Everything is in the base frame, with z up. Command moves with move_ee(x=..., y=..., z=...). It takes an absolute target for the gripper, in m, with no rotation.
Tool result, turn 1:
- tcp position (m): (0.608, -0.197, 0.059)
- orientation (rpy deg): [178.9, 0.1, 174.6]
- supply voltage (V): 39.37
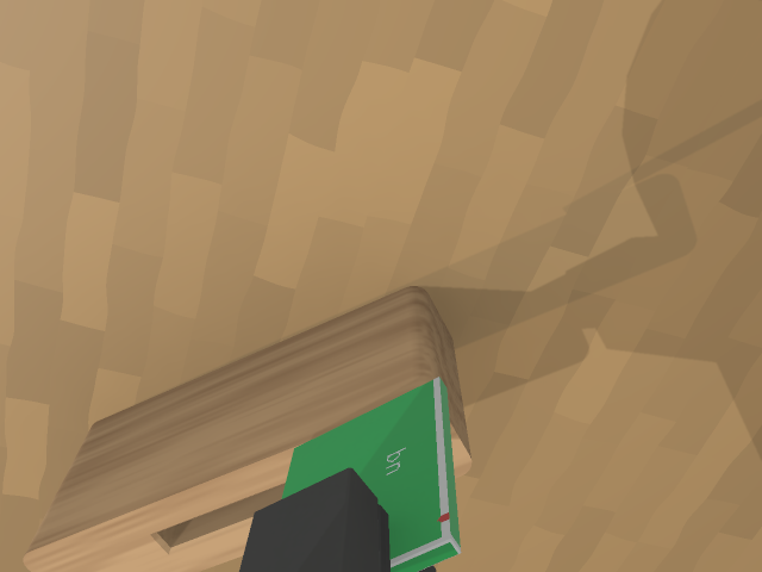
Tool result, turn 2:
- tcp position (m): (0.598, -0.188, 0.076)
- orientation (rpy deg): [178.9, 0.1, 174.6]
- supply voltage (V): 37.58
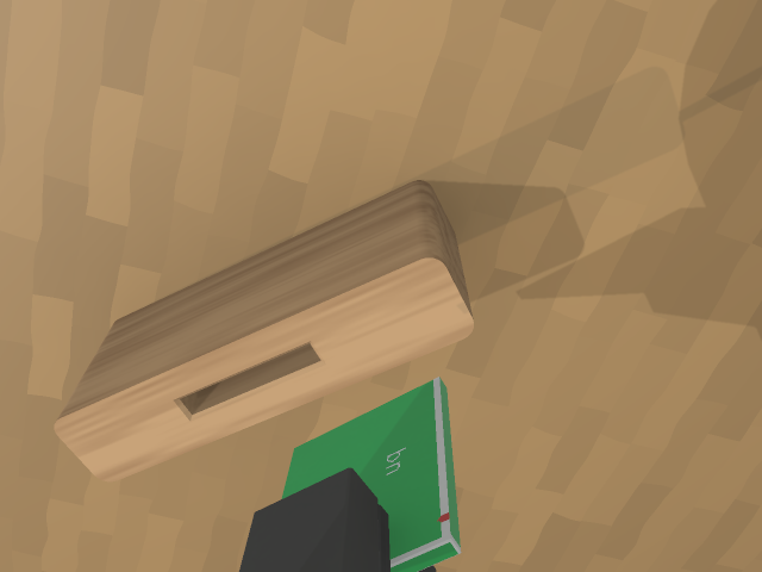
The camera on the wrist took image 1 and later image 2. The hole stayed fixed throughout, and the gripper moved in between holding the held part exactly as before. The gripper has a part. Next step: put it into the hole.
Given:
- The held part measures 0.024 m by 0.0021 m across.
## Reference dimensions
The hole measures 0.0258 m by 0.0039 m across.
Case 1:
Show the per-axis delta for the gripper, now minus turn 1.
(-0.010, 0.009, 0.017)

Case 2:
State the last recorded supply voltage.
37.58 V
